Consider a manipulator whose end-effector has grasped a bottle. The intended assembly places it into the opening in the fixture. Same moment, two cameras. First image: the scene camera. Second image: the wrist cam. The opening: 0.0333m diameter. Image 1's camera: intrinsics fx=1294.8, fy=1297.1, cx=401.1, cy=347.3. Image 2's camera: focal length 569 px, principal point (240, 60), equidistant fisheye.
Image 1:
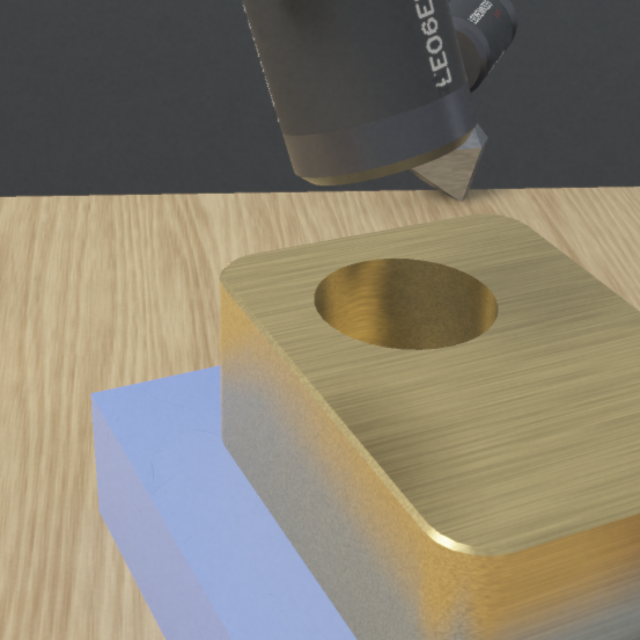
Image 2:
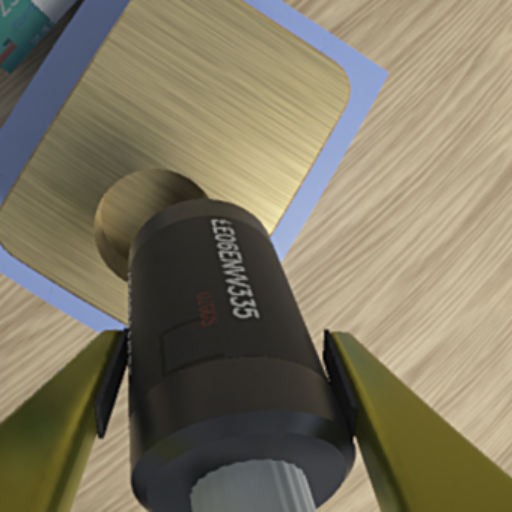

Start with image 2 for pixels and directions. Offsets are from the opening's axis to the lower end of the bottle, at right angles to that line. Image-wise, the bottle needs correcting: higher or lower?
Higher
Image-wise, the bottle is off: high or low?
Low
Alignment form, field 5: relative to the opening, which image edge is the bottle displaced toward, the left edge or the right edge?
Right edge
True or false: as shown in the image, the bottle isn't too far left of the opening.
True
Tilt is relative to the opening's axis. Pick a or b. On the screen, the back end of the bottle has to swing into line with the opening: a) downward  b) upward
b
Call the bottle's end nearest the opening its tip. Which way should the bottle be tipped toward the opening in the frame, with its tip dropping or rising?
dropping
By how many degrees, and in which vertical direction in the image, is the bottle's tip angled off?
22° up
